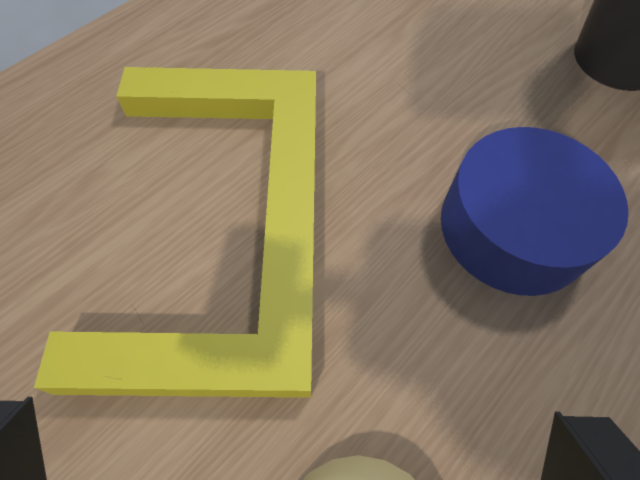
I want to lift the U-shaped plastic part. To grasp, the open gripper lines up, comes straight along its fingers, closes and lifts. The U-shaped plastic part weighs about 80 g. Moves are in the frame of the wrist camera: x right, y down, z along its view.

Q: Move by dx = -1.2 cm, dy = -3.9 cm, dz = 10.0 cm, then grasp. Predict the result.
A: It's held firmly, and lifts cleanly.

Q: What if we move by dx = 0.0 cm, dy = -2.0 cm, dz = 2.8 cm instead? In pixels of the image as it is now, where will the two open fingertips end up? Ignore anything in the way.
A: (104, 317) and (493, 328)

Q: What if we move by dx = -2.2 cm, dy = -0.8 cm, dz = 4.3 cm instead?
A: (53, 351) and (400, 360)
